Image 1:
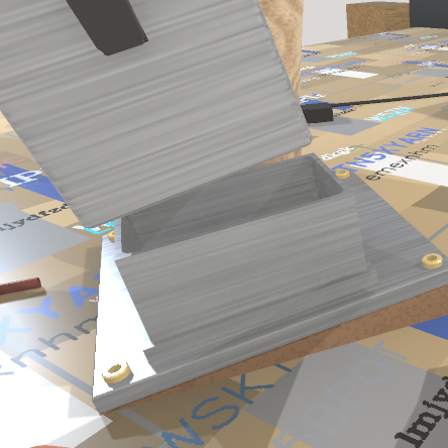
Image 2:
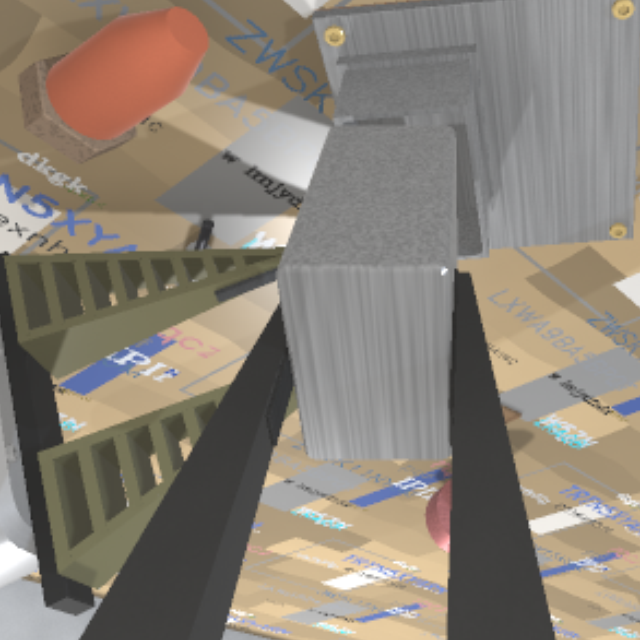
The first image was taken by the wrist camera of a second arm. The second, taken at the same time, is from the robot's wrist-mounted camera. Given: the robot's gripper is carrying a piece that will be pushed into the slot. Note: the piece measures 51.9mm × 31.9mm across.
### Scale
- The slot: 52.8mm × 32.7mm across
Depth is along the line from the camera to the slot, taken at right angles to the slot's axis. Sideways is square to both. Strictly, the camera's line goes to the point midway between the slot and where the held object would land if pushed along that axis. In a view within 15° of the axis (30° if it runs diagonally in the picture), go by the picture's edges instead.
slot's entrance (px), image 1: (230, 197)
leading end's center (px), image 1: (203, 163)
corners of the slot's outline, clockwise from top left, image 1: (121, 203), (310, 155), (346, 191), (121, 255)
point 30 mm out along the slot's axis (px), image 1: (195, 82)
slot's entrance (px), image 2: (416, 193)
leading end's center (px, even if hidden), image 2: (397, 212)
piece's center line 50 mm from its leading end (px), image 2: (376, 341)
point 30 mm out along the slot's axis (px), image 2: (409, 271)
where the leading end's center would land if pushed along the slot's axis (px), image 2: (400, 183)
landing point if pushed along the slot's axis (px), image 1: (217, 207)
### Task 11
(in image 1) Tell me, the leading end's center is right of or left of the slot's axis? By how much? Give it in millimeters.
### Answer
left, 3.8 mm
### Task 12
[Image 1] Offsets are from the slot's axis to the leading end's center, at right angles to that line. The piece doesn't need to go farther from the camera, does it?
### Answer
Yes, it does.
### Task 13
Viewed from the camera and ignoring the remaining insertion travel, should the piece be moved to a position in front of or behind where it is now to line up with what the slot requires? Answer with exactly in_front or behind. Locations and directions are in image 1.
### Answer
behind
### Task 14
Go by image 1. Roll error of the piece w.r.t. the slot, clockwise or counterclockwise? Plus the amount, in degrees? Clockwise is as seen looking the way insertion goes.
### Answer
clockwise, 6 degrees
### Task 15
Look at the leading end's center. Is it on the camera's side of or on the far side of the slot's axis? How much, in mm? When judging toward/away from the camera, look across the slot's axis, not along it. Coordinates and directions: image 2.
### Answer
camera's side, 2.9 mm
